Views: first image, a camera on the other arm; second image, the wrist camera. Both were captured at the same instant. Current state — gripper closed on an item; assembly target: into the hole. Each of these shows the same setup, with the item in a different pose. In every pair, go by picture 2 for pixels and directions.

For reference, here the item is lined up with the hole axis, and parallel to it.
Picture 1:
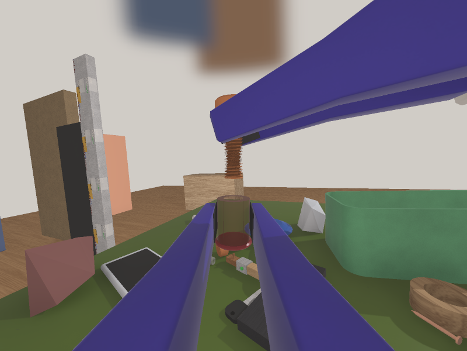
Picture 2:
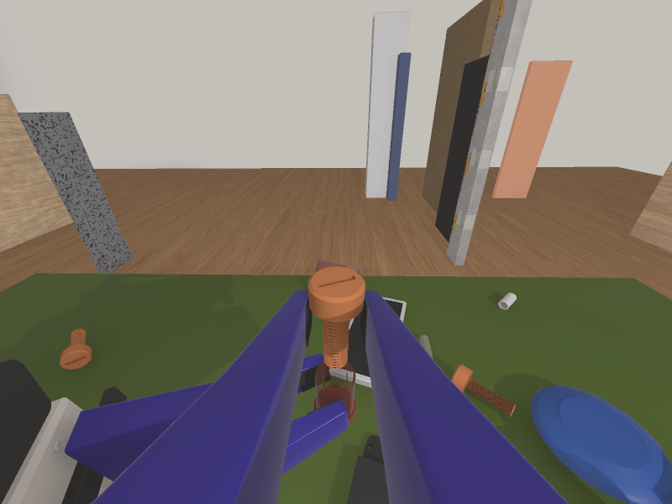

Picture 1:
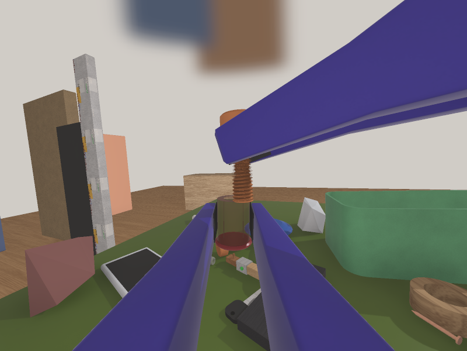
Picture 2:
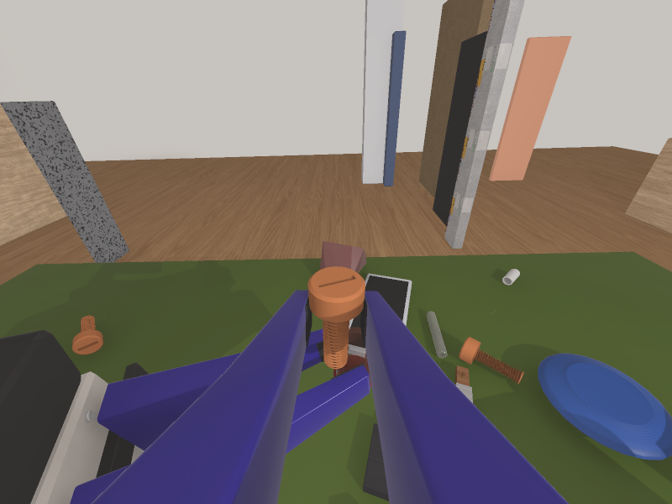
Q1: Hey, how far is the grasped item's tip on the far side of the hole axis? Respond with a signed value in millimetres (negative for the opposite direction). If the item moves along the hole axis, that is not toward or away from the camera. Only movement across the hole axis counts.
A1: -10.8
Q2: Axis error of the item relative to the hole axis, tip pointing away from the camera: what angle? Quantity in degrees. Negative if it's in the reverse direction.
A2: -2.6

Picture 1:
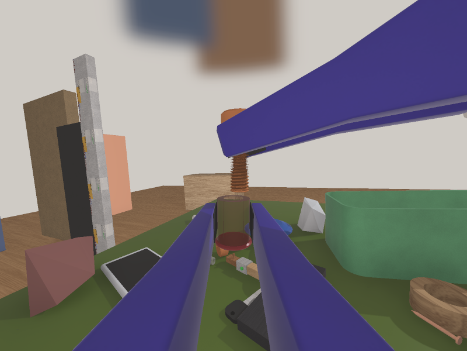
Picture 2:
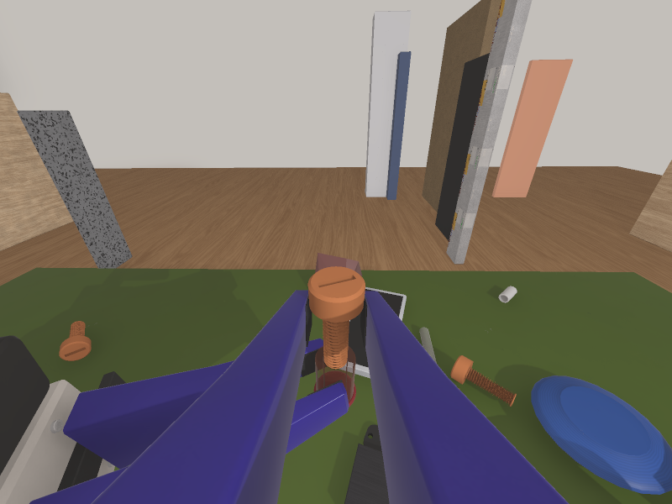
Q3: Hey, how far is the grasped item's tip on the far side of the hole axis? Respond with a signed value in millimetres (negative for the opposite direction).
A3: -4.0
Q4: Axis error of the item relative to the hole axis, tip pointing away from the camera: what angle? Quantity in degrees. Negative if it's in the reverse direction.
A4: 0.0

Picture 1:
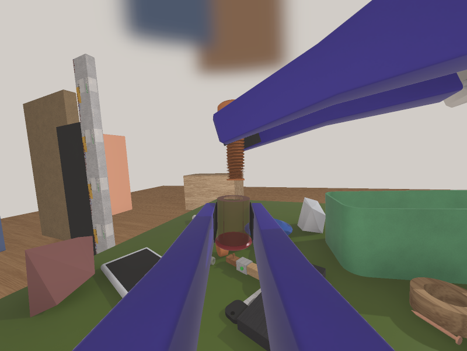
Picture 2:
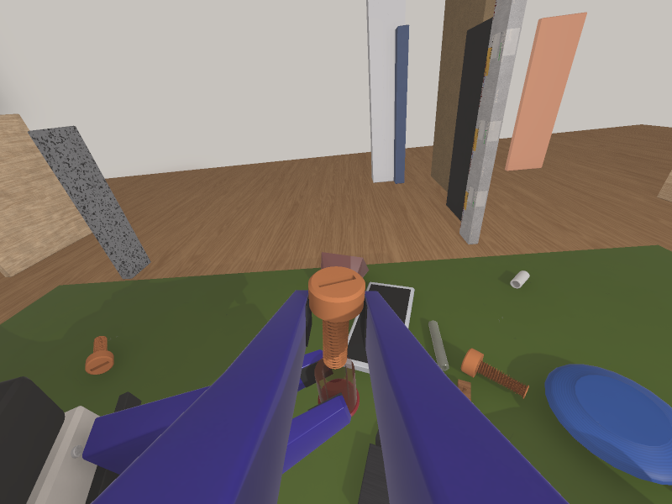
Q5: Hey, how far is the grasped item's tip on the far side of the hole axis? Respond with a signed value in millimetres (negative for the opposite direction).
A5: -1.2
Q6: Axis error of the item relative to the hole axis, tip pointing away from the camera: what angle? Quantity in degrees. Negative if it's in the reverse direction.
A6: -1.9

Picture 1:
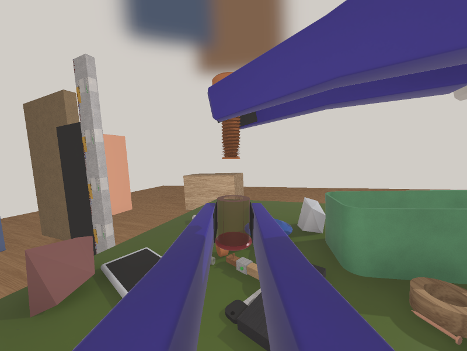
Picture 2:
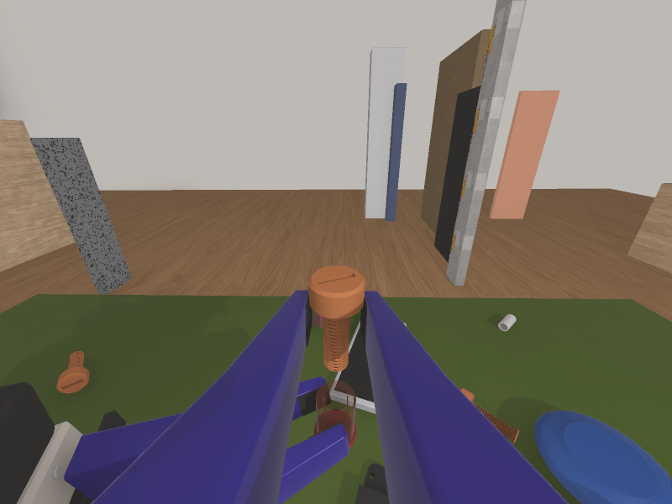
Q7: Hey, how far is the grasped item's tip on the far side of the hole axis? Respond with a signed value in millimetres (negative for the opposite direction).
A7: 1.6
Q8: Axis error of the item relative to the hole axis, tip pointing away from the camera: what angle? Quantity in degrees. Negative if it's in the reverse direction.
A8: 0.1
